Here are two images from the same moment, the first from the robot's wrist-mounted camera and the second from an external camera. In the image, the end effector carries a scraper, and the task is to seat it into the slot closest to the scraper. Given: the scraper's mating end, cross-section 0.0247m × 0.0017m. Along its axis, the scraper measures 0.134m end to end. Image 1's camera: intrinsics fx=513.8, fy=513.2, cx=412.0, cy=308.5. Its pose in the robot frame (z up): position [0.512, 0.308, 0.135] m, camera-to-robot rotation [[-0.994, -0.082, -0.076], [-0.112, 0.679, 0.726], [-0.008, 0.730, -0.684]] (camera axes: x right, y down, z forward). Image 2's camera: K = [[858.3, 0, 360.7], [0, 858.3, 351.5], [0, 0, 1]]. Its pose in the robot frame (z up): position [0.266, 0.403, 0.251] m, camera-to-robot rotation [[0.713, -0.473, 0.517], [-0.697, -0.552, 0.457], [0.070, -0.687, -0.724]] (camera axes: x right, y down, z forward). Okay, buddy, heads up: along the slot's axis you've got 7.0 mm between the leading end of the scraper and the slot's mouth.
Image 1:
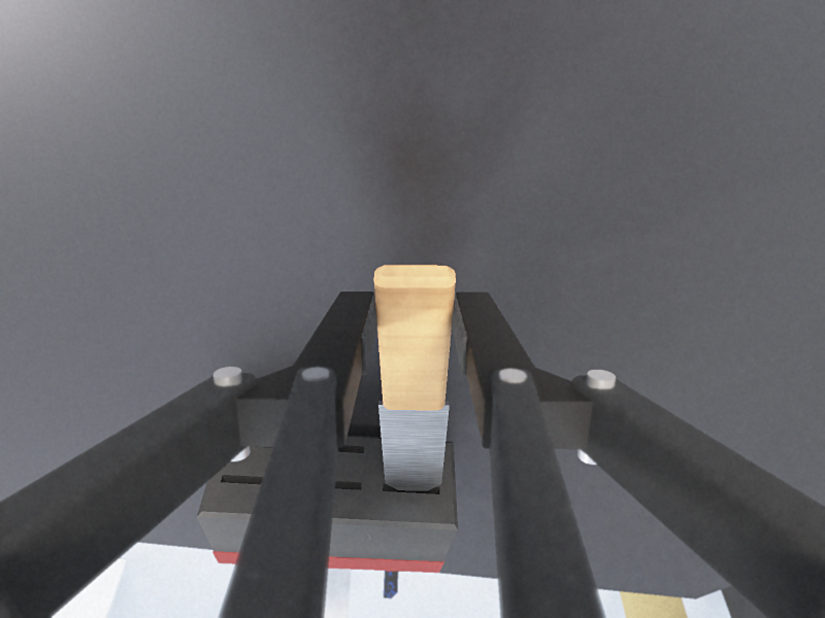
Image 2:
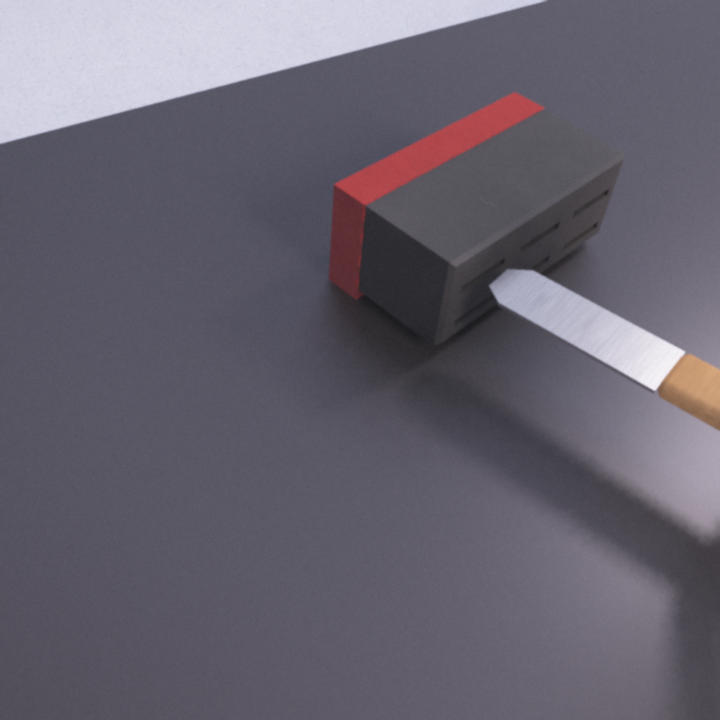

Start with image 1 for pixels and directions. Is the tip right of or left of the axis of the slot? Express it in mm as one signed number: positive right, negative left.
0.9

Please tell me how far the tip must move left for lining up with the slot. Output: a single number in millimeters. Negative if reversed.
0.9

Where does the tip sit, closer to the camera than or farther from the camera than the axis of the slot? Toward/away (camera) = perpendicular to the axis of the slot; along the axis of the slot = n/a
Closer

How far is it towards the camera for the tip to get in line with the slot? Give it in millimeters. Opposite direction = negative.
-3.2

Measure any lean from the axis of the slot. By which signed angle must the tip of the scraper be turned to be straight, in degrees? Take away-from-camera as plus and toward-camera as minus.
-2°

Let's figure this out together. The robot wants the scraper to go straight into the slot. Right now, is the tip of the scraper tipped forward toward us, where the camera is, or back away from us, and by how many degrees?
Back away from us, 2 degrees.

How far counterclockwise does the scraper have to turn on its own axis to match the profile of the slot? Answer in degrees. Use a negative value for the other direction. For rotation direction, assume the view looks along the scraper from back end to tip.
0

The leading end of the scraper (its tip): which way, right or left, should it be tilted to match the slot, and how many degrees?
Left, 6°

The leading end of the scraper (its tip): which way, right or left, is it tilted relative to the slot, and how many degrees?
Right, 6°
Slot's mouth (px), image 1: (411, 489)
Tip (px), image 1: (413, 489)
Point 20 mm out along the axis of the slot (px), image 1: (416, 469)
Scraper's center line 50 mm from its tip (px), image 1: (413, 434)
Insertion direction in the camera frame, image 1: [-0.11, 0.68, 0.73]
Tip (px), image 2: (498, 278)
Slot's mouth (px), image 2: (483, 275)
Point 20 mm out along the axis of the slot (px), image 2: (523, 302)
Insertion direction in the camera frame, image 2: [-0.70, -0.55, 0.46]
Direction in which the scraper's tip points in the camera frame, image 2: [-0.77, -0.49, 0.40]
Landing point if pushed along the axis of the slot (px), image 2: (484, 268)
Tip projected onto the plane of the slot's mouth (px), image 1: (411, 496)

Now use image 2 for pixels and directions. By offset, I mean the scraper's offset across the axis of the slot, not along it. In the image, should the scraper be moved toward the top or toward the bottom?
Bottom

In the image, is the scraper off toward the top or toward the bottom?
Top
